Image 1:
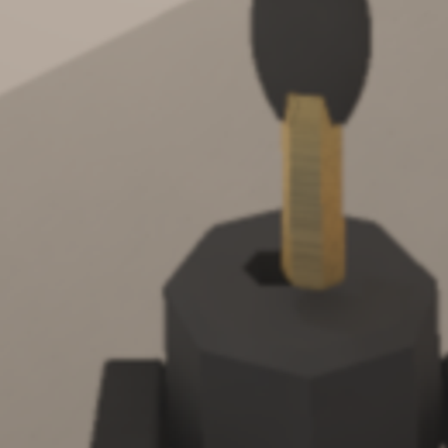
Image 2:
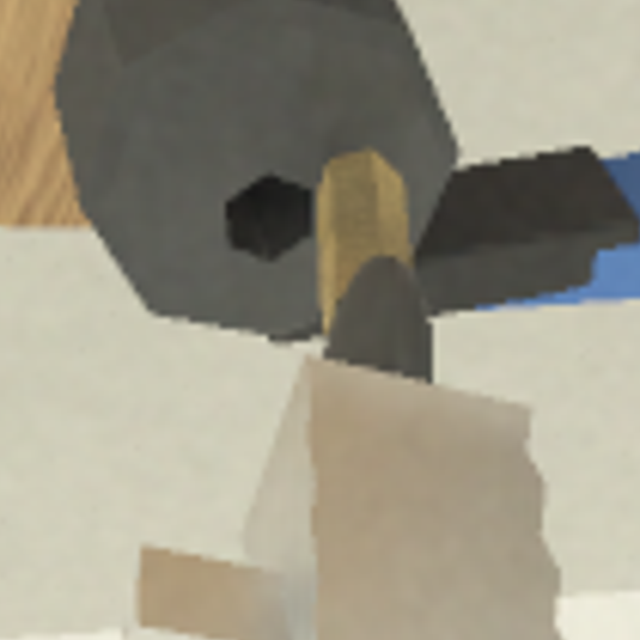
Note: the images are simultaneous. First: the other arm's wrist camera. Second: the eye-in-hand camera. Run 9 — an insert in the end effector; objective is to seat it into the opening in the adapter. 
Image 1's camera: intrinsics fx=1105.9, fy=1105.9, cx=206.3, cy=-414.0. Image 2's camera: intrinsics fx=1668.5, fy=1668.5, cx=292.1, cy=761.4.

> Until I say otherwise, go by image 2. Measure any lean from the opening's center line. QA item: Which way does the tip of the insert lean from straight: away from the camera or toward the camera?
The tip leans 5° away from the camera.

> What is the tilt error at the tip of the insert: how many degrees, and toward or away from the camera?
5° away from the camera

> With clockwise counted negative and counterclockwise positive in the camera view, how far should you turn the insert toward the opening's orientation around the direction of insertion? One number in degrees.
+18°

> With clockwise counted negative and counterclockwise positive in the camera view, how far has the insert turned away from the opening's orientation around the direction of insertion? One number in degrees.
-18°

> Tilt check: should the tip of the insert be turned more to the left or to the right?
left

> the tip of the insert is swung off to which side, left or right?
right

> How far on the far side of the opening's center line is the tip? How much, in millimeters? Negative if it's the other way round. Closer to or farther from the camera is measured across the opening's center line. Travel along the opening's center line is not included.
-1.5

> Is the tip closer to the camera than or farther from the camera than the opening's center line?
closer
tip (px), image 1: (313, 279)
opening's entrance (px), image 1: (277, 266)
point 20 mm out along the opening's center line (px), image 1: (270, 80)
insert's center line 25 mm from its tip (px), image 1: (310, 20)
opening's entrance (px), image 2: (269, 218)
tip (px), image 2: (359, 183)
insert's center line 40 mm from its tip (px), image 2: (386, 549)
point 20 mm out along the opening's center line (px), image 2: (327, 382)
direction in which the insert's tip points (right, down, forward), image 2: [-0.02, -0.77, 0.64]
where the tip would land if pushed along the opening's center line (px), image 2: (351, 165)
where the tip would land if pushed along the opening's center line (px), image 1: (314, 302)
